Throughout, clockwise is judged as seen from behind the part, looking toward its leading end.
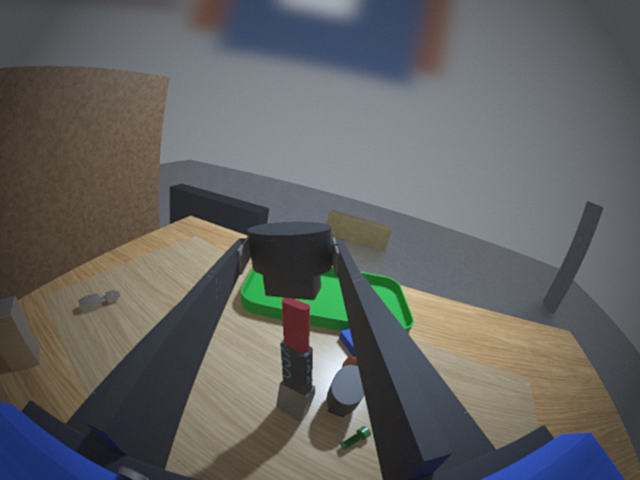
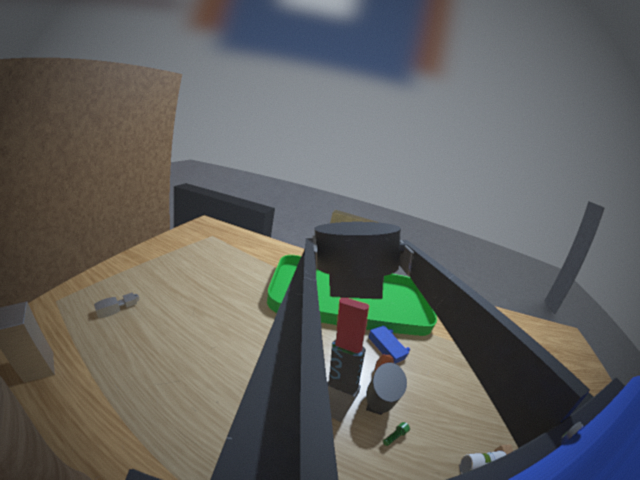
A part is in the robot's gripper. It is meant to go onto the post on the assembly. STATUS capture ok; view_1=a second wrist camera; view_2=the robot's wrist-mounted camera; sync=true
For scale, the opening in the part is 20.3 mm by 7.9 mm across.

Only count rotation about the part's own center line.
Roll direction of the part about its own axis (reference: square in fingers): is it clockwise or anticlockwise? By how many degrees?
16.6° clockwise

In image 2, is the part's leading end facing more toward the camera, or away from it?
Away

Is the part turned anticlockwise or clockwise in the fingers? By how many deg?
16.6° clockwise
